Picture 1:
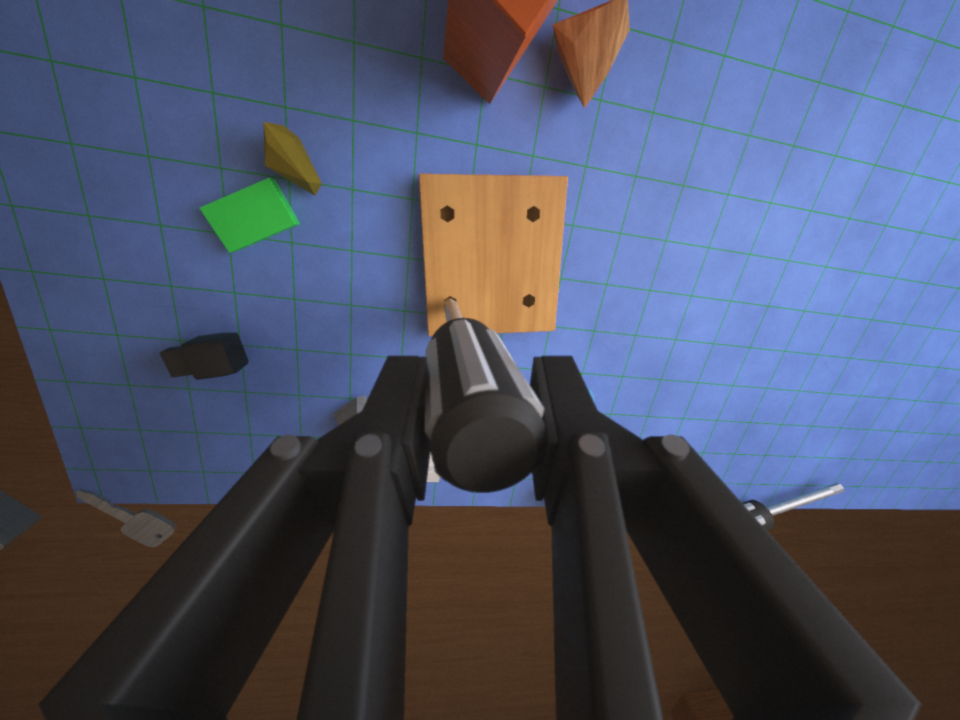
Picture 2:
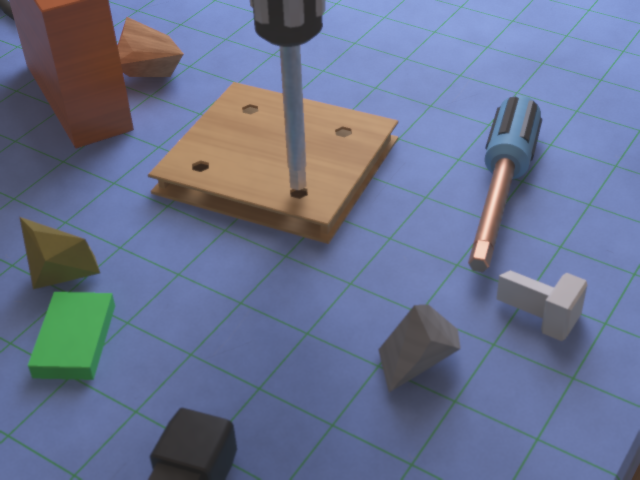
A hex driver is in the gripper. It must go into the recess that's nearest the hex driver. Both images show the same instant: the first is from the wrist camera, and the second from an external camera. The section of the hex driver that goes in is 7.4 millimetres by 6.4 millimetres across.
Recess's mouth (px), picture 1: [450, 303]
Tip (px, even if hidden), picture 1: [450, 304]
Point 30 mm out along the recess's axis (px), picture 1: [454, 317]
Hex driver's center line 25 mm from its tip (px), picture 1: [453, 316]
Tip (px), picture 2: [298, 185]
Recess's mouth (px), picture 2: [298, 192]
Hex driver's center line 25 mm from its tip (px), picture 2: [295, 133]
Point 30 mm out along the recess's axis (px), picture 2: [295, 131]
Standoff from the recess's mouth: 3.9 mm
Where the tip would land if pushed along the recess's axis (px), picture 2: [298, 193]
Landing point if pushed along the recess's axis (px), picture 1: [449, 303]
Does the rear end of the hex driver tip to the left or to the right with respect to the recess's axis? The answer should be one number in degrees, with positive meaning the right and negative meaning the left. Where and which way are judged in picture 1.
0
